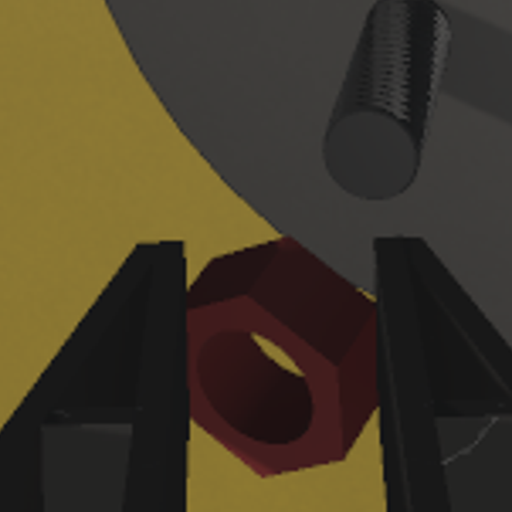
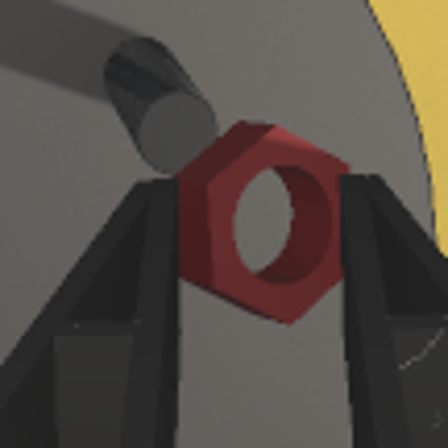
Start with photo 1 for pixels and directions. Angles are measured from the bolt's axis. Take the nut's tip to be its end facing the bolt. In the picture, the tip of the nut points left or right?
right
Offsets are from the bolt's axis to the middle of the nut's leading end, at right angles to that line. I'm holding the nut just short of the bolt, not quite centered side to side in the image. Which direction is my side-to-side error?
Leftward.
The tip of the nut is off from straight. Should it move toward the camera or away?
away
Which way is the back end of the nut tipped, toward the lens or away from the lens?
Away from the lens
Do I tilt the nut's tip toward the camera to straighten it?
No.
